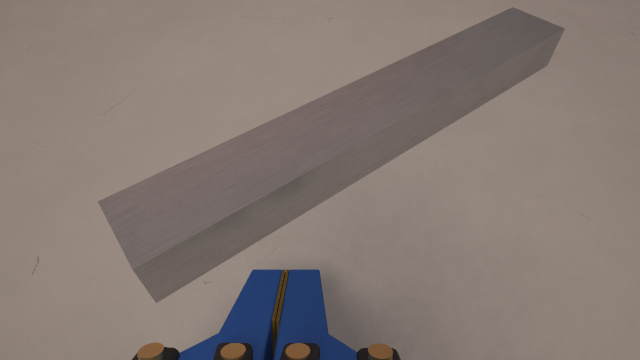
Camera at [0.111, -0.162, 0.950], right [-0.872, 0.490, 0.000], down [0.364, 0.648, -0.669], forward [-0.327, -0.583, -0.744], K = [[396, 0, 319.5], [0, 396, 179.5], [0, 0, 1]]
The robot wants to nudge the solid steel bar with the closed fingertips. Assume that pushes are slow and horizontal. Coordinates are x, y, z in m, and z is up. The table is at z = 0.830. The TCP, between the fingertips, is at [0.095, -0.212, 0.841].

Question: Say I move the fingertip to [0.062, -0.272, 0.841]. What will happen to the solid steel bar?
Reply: It slides, and turns clockwise by about 15° (seen from above).

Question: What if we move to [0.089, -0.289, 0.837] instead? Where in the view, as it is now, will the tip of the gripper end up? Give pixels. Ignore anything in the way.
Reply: [217, 145]

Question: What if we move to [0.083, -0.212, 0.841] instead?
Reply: [321, 279]
